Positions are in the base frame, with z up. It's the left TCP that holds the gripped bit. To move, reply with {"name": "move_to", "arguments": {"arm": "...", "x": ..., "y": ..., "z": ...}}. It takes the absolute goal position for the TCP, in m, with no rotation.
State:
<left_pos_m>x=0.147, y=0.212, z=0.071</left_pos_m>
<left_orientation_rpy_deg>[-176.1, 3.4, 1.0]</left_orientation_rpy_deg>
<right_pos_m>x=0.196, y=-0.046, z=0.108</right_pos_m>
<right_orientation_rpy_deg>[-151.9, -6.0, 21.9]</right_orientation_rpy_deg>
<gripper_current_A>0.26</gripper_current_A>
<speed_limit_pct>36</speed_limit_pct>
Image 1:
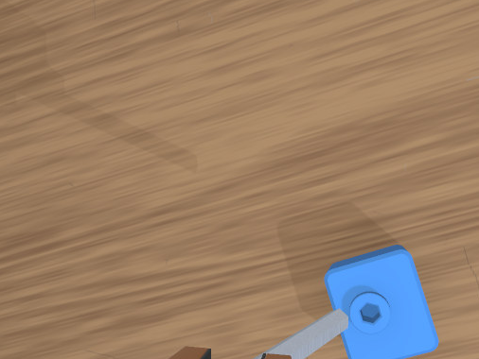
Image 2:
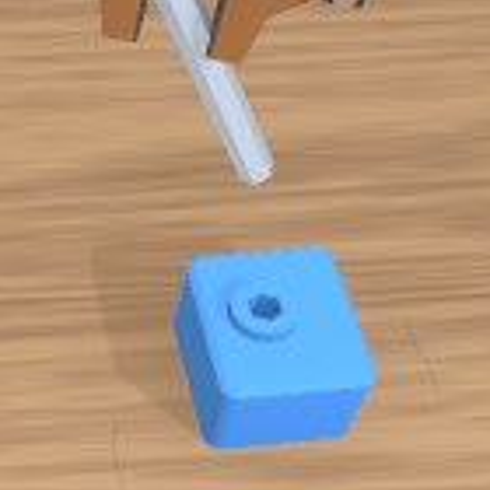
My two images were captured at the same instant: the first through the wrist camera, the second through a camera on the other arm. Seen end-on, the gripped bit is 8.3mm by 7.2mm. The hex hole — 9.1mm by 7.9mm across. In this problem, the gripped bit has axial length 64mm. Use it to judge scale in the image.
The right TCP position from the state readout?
x=0.196, y=-0.046, z=0.108

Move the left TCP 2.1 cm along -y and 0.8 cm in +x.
{"name": "move_to", "arguments": {"arm": "left", "x": 0.155, "y": 0.191, "z": 0.071}}

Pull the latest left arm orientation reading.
[-176.1, 3.4, 1.0]
